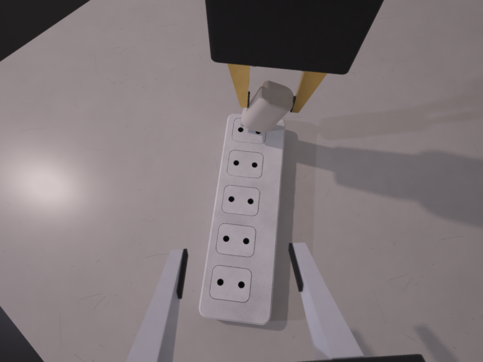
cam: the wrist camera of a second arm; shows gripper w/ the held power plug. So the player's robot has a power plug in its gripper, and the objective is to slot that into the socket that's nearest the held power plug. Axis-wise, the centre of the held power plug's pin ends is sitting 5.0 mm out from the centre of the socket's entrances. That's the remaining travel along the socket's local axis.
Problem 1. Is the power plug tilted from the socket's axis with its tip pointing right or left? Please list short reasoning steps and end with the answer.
Tip at (250, 127)
50 mm back along its center line: (271, 102)
If it were straight, that would be at (252, 99)
The difference has a component of 18.6 px right
At about 1.12 px/mm, that's 18.6 / 1.12 = 16.6 mm
Its upper end leans asin(16.6 / 50) = 19° that way, so its tip points left
Answer: left
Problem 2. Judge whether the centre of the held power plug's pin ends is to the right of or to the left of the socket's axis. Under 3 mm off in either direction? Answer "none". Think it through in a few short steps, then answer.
Tip at (250, 127), socket at (249, 130)
Gap along the axis ≈ 5.0 mm
Pushed straight in, it lands at (250, 129)
Its miss has a component of 0.7 px right
Scale that way ≈ 0.93 px/mm
Offset = 0.7 / 0.93 = 0.8 mm
Answer: none
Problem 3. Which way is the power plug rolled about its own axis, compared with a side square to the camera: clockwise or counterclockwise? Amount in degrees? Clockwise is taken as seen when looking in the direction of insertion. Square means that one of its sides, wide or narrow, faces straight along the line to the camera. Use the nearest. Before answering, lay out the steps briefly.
Across its tip, its midline runs from (240, 124) to (260, 130)
Square to the camera, that would run from (242, 120) to (258, 134)
So it's rolled about 29° counterclockwise
Answer: counterclockwise, 29°
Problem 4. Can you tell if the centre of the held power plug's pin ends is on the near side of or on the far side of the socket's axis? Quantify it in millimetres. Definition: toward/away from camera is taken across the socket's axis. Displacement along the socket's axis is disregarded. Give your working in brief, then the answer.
Tip at (250, 127), socket at (249, 130)
Gap along the axis ≈ 5.0 mm
Pushed straight in, it lands at (250, 129)
Its miss has a component of 0.9 px to the far side
Scale that way ≈ 0.83 px/mm
Offset = 0.9 / 0.83 = 1.1 mm
Answer: far side, 1.1 mm
